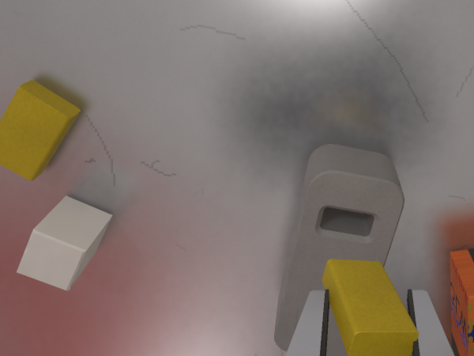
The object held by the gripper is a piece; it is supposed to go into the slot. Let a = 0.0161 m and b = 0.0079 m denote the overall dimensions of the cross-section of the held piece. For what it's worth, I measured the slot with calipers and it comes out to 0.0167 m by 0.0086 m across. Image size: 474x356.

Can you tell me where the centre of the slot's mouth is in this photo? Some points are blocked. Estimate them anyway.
[347, 224]
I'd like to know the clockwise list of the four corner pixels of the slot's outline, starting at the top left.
[324, 208], [376, 217], [369, 239], [319, 231]
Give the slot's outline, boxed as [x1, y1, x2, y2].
[319, 208, 376, 239]
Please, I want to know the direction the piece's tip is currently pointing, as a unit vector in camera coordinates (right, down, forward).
[-0.28, -0.44, 0.85]
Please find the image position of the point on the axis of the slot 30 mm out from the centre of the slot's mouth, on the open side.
[353, 285]
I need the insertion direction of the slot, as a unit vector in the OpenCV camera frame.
[-0.07, -0.44, 0.89]
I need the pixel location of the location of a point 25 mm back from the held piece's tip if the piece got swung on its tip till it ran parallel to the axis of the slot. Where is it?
[358, 339]
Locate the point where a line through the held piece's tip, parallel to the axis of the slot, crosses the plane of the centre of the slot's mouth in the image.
[347, 224]
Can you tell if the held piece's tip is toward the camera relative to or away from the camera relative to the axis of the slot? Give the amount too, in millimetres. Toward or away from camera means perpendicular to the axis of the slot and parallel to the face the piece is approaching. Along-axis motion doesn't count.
toward, 0.1 mm
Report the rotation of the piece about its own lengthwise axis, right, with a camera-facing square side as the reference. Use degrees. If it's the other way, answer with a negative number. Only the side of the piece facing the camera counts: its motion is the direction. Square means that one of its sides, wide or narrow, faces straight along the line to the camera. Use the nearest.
33
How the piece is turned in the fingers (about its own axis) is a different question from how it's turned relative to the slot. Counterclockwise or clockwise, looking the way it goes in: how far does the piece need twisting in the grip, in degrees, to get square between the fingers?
counterclockwise, 15 degrees
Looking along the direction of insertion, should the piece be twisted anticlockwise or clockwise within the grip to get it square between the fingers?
anticlockwise
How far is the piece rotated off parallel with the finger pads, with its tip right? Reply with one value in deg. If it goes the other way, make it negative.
-16
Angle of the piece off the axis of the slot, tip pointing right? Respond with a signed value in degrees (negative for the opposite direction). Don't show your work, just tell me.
-12
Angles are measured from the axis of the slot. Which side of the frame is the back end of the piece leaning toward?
Right
